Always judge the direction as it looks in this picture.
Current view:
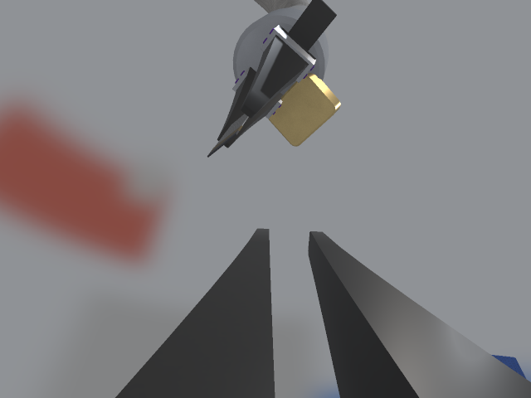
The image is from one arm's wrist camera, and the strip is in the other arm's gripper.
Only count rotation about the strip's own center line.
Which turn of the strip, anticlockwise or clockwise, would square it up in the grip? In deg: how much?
Anticlockwise, 11°
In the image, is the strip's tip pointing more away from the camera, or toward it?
Toward
